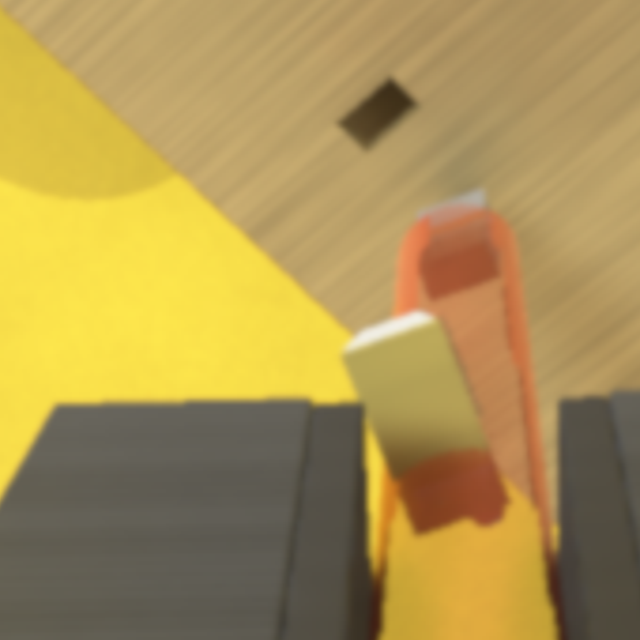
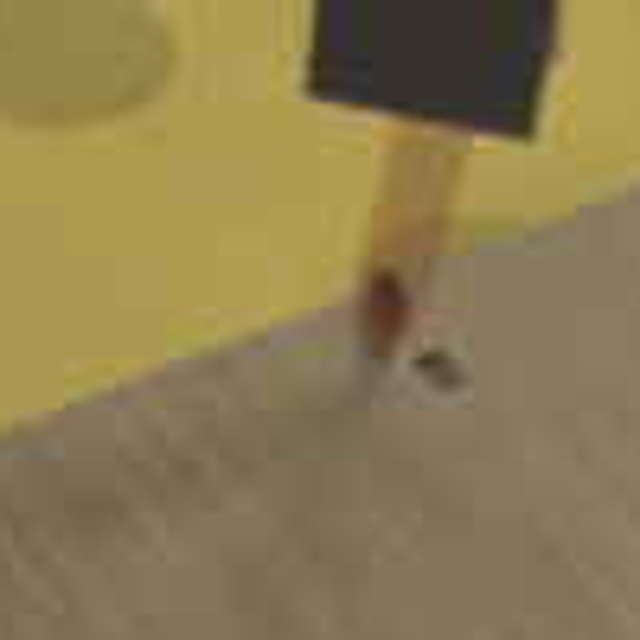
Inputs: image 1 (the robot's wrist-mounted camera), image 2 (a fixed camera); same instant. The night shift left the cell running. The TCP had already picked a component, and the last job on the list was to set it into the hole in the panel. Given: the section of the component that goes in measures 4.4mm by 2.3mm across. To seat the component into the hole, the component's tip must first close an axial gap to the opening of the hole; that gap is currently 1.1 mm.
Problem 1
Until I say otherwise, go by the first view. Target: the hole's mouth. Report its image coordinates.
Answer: [378, 115]
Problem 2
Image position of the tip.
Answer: [456, 206]
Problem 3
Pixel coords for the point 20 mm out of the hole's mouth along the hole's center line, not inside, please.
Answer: [344, 262]
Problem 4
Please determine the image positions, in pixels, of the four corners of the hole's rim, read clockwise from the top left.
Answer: [335, 123], [390, 75], [422, 107], [367, 153]
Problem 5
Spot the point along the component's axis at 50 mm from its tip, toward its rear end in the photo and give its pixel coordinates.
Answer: [465, 576]
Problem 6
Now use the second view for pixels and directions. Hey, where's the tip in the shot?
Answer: [362, 389]
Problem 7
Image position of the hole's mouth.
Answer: [438, 371]
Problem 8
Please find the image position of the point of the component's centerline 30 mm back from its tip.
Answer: [424, 162]
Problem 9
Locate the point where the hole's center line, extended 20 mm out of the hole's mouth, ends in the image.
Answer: [444, 205]
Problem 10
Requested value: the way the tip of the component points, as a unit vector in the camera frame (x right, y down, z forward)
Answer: [-0.12, 0.67, 0.73]
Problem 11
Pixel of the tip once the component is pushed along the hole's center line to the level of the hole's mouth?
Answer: [362, 398]
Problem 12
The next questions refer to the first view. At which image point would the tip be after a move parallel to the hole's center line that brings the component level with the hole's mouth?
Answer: [457, 198]
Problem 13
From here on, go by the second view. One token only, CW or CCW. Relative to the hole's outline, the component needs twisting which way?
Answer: CCW
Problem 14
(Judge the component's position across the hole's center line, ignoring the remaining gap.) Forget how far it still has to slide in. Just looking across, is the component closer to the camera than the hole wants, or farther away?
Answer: closer
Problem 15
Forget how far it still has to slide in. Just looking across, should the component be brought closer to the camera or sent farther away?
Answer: farther away
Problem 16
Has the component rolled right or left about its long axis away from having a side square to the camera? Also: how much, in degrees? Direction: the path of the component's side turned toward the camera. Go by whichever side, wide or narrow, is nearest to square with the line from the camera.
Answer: Can't tell exactly from this view: probably between 10° right and 56° right. A closer look or another angle would help.
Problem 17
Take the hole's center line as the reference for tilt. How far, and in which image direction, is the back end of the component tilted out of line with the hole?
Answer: 9° to the right
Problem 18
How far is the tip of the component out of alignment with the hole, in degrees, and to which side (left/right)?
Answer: 9 degrees, left
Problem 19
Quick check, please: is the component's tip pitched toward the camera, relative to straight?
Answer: No
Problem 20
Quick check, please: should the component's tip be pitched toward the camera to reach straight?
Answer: Yes
